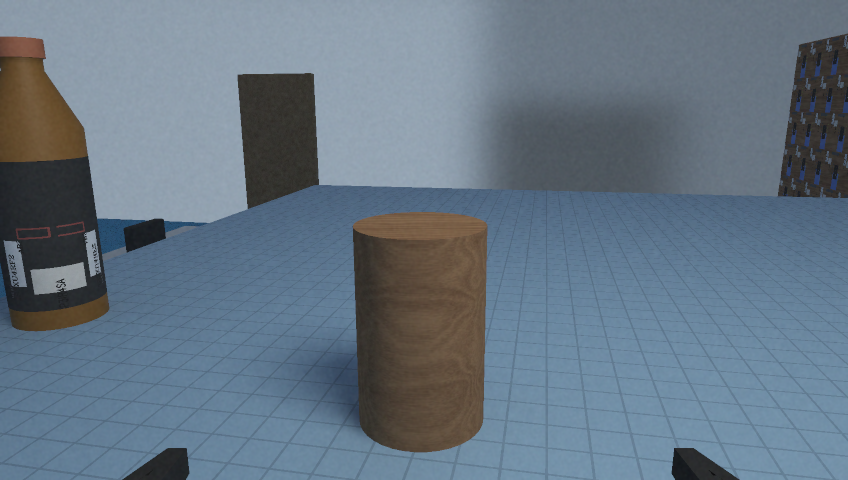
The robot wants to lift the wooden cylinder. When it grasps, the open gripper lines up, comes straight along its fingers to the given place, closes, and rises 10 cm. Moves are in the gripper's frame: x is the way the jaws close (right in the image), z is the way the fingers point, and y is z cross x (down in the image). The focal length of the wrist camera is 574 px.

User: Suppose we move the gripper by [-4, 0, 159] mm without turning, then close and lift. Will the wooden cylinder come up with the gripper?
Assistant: Yes
